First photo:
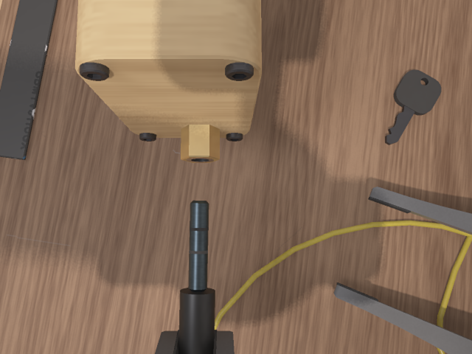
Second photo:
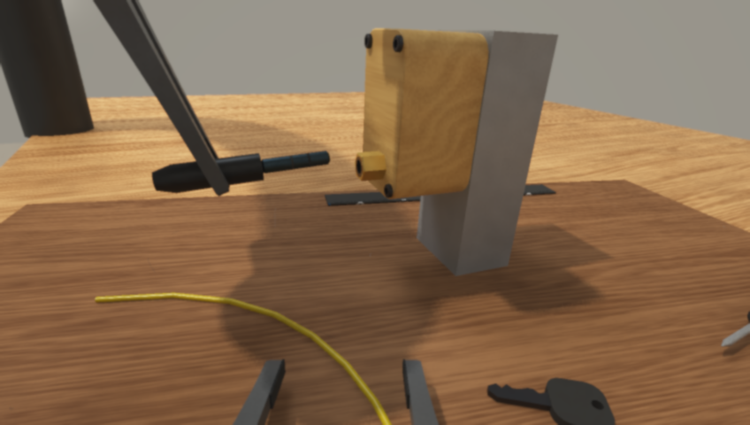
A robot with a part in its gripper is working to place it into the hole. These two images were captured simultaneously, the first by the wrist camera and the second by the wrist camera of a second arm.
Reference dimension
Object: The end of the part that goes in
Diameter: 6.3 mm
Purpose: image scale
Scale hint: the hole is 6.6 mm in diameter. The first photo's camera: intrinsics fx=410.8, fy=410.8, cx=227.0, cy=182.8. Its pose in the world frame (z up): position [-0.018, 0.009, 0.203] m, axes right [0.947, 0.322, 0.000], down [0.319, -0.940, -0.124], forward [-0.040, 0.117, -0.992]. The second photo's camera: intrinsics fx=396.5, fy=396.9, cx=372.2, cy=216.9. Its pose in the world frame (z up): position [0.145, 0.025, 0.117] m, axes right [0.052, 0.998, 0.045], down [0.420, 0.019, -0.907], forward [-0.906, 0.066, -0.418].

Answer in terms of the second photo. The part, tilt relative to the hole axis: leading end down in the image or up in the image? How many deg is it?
4° up

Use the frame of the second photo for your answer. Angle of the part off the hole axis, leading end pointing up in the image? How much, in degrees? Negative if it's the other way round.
4

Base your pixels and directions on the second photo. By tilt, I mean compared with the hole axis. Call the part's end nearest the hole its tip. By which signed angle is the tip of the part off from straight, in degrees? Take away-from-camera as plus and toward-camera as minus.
-2°

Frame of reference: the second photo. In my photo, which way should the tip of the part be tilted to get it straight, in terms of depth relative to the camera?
Away from the camera

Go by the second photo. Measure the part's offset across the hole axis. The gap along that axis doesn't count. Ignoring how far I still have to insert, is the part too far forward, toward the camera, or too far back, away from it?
It's too far forward.

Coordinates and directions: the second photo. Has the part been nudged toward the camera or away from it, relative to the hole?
Toward it
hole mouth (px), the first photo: (200, 160)
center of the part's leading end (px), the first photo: (199, 200)
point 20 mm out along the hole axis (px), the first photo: (199, 216)
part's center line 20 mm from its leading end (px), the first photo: (198, 260)
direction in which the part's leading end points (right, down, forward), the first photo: [0.02, -1.00, 0.05]
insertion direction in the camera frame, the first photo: [0.00, -0.99, 0.12]
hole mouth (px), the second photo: (358, 166)
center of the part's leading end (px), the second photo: (328, 157)
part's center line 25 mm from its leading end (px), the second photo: (273, 165)
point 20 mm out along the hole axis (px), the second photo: (317, 170)
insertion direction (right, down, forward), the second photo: [0.93, -0.12, 0.35]
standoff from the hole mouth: 15 mm
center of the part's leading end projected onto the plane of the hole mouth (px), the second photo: (359, 155)
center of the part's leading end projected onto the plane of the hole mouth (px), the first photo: (199, 157)
